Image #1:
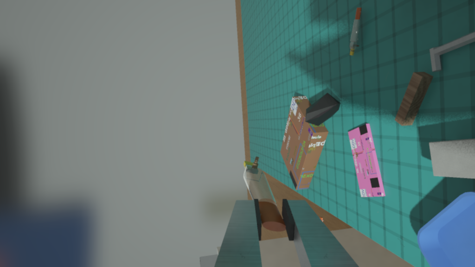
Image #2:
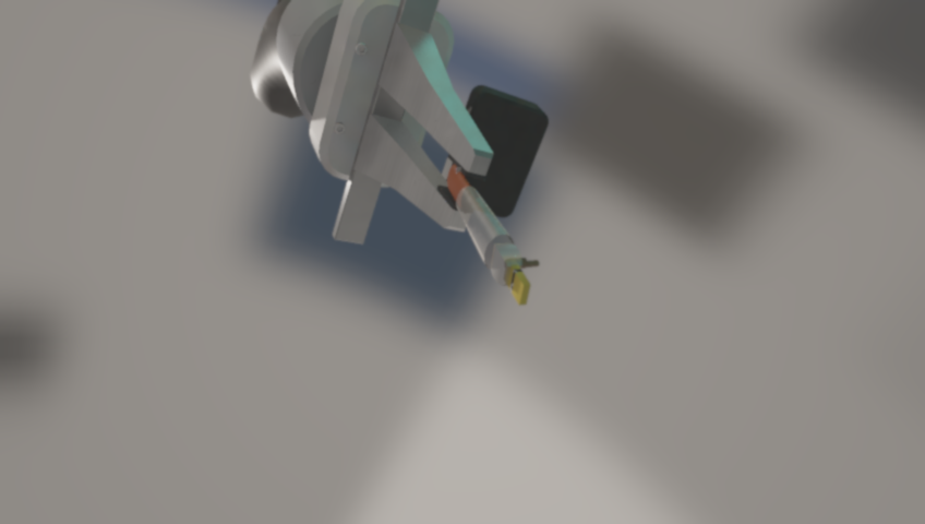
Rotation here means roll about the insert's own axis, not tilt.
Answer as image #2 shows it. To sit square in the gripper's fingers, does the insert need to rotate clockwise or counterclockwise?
Clockwise

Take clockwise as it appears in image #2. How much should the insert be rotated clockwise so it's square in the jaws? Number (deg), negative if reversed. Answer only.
16

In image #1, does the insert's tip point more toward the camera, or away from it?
Away

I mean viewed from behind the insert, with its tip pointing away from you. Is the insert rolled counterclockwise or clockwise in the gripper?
Clockwise
